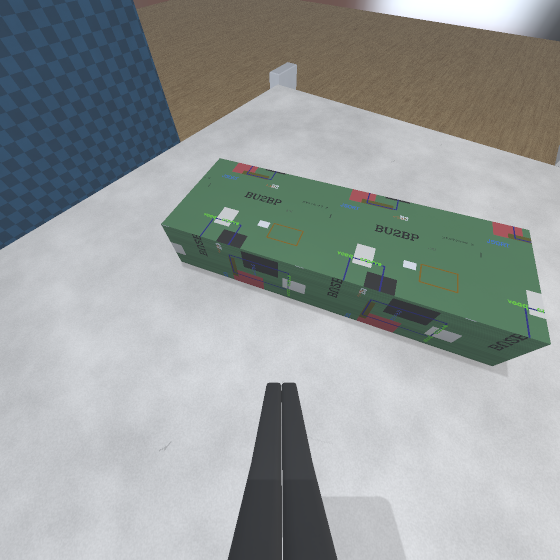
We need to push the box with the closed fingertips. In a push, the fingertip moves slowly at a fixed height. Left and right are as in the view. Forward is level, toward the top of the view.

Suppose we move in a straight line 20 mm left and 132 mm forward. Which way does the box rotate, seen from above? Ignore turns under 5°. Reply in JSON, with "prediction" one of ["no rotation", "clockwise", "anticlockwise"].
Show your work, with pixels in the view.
The push goes from (281, 392) to (254, 203).
In the view, it goes mostly up.
The center of mass is at (336, 247).
The push's line passes left of the center of mass.
Pushing up, left of the center of mass, turns it clockwise.
Answer: {"prediction": "clockwise"}
